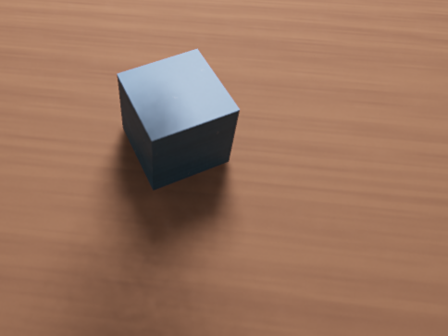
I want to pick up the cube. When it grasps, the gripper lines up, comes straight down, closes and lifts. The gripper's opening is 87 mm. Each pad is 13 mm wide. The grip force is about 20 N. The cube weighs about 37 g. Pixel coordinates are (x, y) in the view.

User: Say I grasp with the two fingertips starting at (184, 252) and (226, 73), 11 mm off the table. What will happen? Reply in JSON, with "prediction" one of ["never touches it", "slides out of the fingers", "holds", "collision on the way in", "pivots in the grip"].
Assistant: {"prediction": "slides out of the fingers"}
